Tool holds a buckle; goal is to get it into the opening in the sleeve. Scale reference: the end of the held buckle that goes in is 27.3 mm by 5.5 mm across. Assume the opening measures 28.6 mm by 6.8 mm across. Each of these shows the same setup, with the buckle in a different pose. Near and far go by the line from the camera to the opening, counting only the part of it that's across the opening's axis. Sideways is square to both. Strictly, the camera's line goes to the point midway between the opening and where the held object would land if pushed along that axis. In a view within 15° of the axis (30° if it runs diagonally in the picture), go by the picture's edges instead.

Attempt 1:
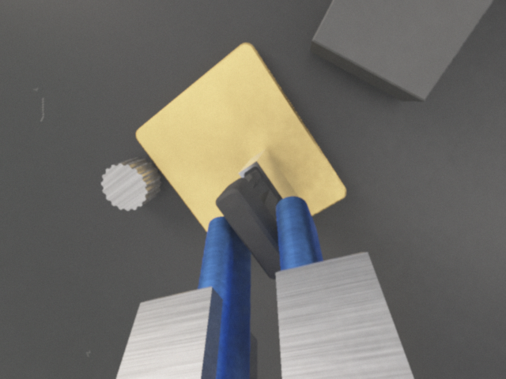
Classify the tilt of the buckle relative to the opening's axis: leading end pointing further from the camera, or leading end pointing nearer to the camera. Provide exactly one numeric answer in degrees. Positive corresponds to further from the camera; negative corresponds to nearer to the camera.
0
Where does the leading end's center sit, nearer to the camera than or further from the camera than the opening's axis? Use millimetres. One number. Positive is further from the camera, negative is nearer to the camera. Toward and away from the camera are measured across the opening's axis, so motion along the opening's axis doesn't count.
0
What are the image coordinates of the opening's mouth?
(268, 197)
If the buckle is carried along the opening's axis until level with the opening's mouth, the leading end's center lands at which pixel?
(268, 197)
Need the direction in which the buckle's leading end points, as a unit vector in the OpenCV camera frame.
[0.16, -0.29, 0.94]

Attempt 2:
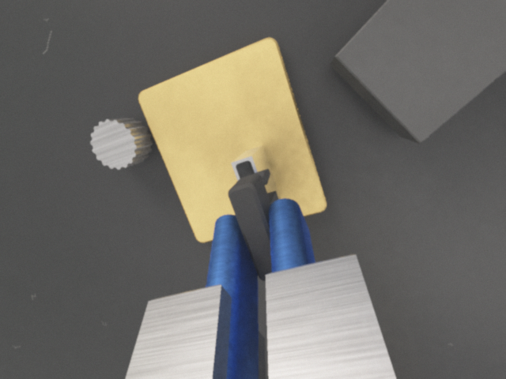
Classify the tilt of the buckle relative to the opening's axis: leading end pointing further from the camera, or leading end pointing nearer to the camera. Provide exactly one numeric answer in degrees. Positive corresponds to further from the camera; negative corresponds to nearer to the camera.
0
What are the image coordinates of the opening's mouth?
(253, 193)
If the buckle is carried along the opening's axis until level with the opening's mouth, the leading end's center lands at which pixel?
(272, 196)
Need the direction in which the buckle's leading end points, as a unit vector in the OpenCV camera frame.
[0.18, -0.27, 0.95]

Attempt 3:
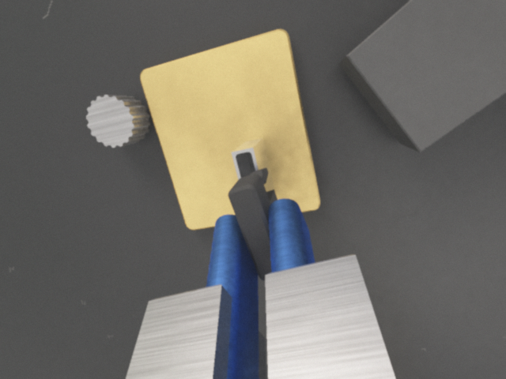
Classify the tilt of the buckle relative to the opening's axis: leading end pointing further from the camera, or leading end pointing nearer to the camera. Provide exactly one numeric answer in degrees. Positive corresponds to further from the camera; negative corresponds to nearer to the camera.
0
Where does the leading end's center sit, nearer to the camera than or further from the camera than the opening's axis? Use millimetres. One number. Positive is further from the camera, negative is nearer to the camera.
0
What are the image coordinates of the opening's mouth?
(250, 185)
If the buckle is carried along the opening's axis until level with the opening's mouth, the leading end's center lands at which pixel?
(270, 195)
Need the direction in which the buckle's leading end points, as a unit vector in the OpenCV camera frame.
[0.16, -0.28, 0.95]
